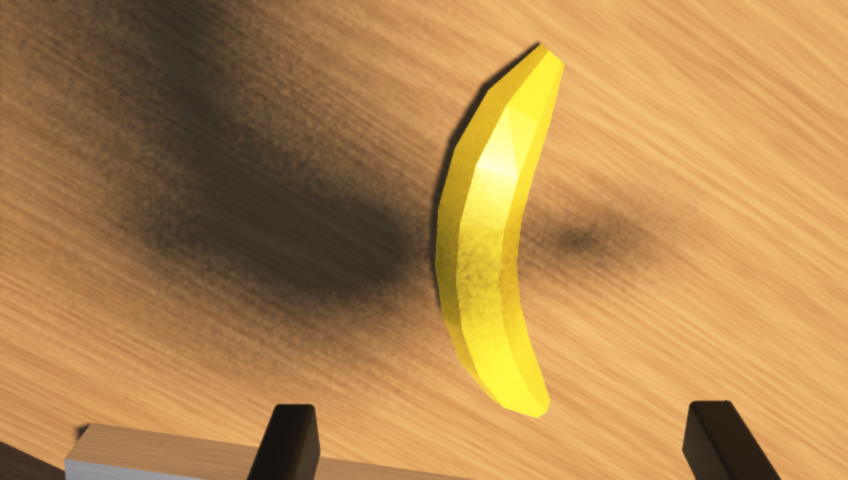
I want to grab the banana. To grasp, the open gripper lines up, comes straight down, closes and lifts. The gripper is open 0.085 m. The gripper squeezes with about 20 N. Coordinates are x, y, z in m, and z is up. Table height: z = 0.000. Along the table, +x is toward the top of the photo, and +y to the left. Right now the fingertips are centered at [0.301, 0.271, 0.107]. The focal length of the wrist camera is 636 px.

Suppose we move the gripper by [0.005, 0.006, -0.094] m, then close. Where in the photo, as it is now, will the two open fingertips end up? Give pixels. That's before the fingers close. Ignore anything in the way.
[348, 246] and [581, 242]

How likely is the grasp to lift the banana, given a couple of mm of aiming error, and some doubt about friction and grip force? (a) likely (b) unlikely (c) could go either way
c
